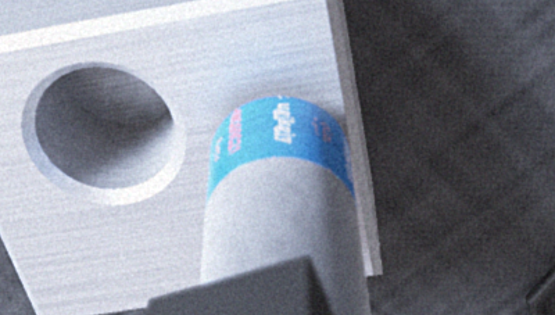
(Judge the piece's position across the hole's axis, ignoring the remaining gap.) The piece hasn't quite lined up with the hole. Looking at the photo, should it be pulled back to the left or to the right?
It should be pulled back to the left.
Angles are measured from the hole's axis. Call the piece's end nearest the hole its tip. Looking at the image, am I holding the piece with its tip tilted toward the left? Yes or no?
Yes
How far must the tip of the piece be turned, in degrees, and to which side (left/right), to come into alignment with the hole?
2 degrees, right
